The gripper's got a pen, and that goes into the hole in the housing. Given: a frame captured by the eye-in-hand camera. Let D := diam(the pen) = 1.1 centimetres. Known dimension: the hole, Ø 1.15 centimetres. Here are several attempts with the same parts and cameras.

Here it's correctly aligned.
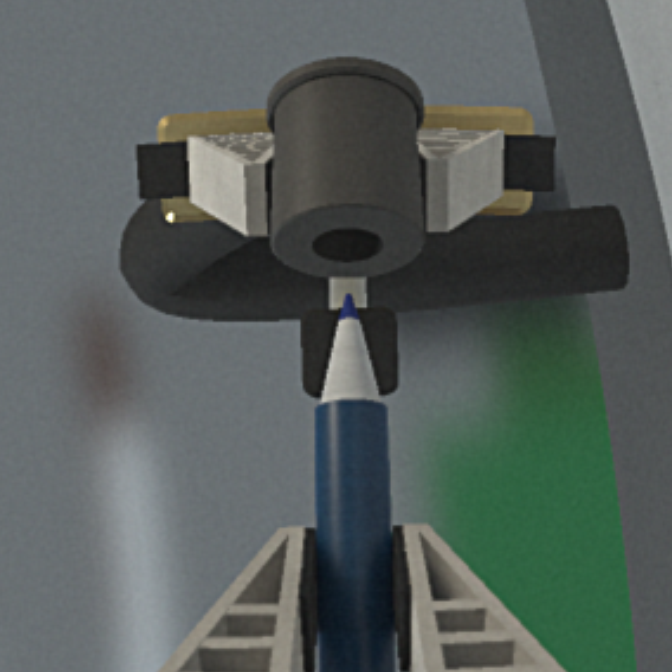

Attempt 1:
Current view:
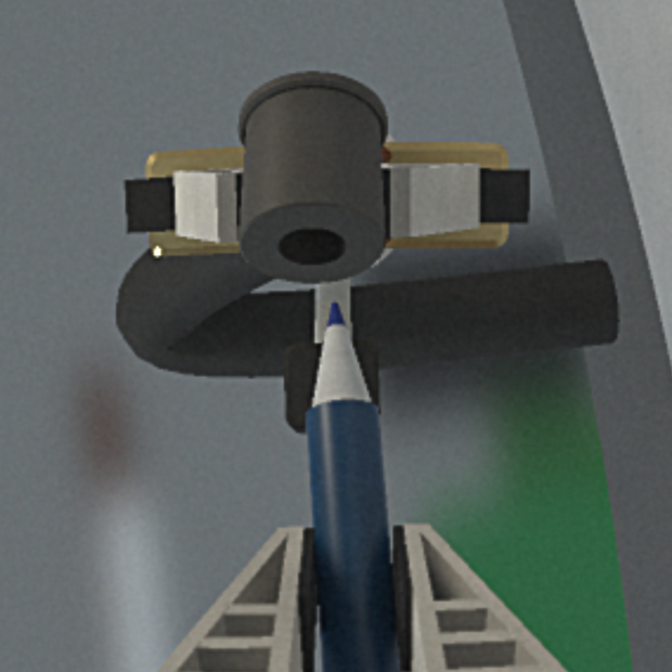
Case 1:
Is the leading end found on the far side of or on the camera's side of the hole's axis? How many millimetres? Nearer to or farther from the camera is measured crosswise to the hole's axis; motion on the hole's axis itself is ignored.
camera's side, 1.5 mm

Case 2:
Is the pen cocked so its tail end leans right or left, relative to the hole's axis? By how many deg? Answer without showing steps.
right, 3 degrees

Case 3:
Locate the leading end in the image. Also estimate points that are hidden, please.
(334, 303)

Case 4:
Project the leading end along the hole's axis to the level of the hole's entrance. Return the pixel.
(334, 242)

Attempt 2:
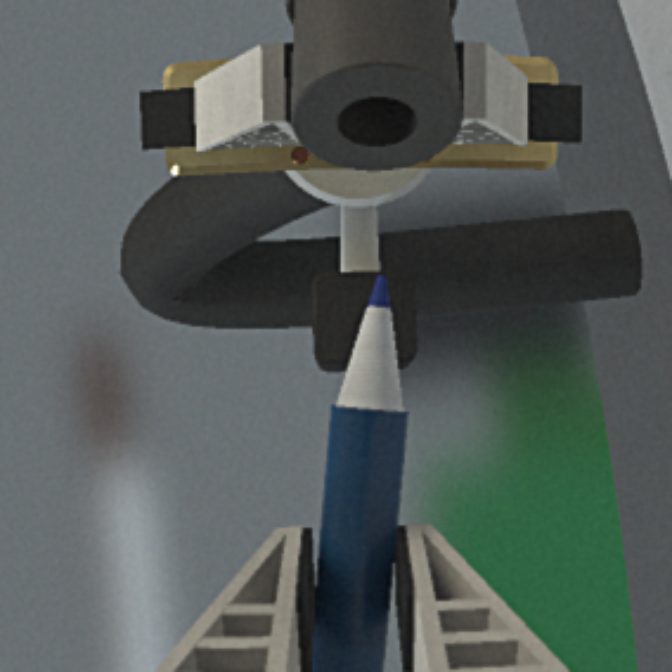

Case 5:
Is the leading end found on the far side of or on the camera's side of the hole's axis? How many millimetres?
far side, 9.5 mm

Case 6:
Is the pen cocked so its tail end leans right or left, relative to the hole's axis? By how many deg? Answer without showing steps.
left, 7 degrees

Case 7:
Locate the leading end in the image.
(381, 275)

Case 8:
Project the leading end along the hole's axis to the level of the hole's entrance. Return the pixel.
(377, 161)

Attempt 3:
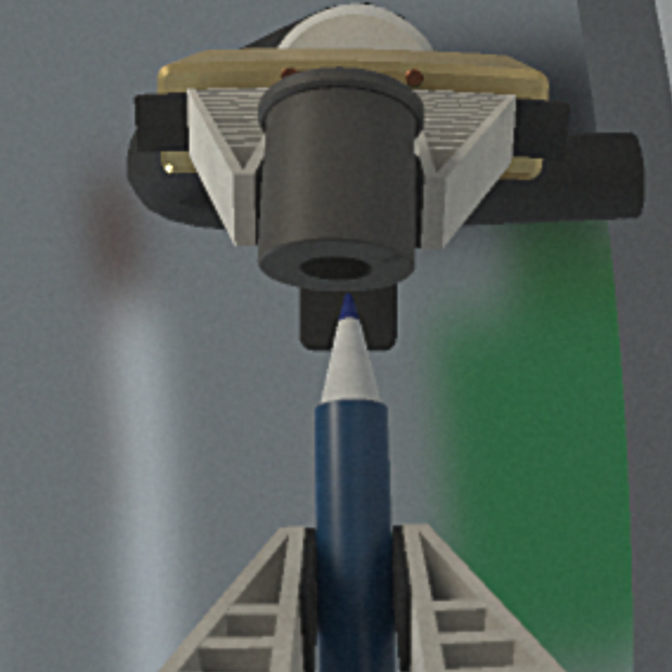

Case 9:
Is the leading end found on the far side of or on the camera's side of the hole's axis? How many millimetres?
far side, 1.3 mm

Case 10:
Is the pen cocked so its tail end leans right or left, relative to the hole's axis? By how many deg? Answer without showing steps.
right, 2 degrees

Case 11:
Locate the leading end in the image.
(348, 295)

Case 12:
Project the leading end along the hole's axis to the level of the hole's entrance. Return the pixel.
(349, 271)

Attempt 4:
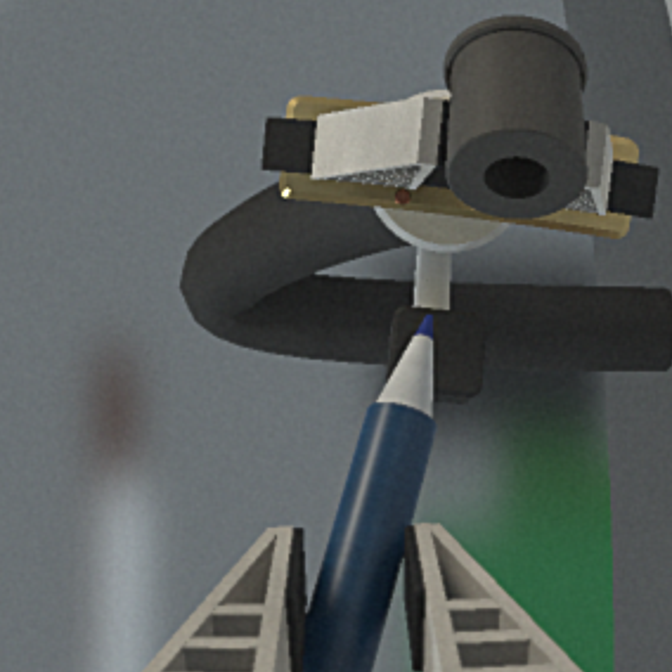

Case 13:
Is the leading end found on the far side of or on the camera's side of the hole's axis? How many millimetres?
far side, 3.9 mm

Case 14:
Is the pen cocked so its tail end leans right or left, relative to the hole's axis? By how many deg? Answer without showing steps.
left, 9 degrees

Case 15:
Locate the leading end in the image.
(429, 316)

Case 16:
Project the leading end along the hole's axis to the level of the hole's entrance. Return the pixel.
(438, 188)

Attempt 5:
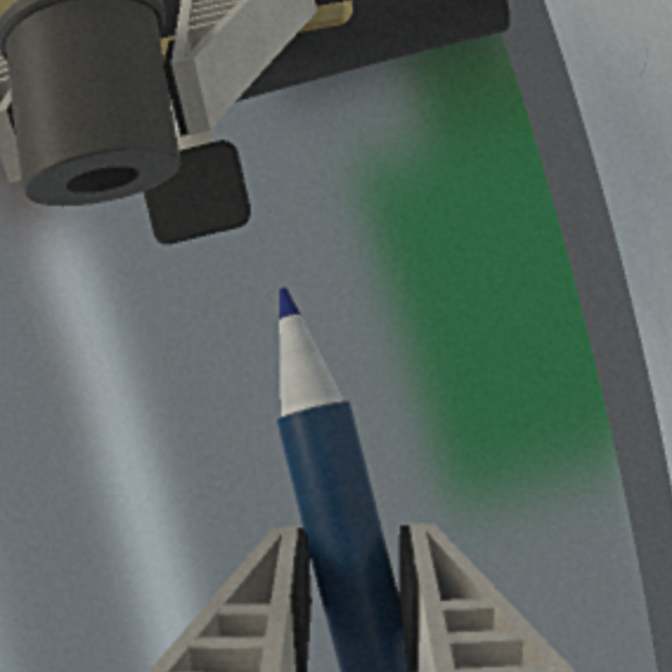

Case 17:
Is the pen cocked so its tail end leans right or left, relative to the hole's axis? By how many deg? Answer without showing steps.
right, 1 degree

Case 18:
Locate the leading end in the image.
(283, 288)

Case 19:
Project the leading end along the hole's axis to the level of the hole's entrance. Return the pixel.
(254, 144)

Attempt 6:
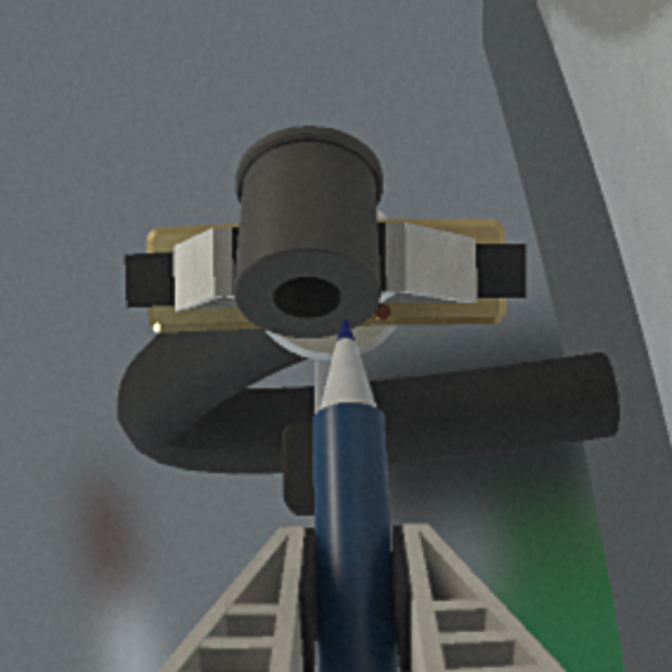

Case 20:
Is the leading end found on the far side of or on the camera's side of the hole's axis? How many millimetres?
far side, 1.2 mm

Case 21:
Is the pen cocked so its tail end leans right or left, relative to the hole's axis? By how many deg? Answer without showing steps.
right, 1 degree

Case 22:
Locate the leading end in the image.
(345, 321)

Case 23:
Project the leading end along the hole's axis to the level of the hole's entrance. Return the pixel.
(344, 302)

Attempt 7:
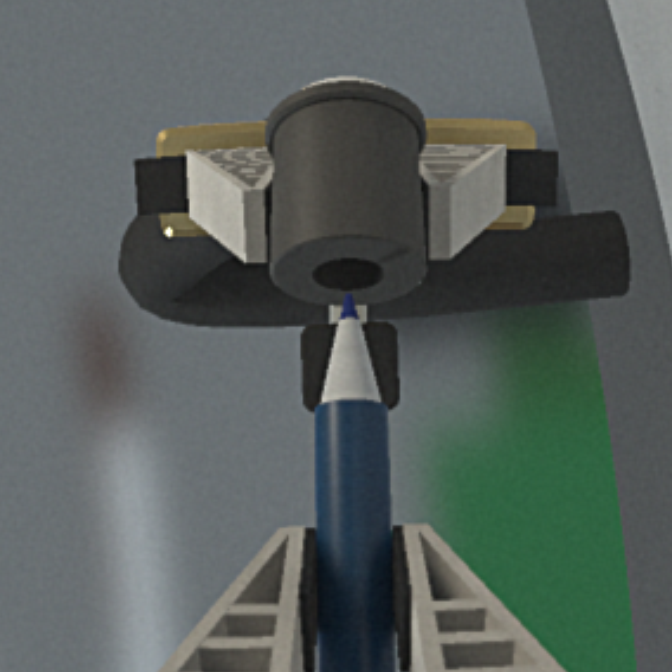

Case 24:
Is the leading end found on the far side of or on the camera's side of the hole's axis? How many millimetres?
far side, 0.1 mm

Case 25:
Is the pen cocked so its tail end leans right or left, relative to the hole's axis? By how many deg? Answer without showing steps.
0 degrees

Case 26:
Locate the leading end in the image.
(348, 295)

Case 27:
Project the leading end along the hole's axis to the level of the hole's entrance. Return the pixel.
(348, 275)
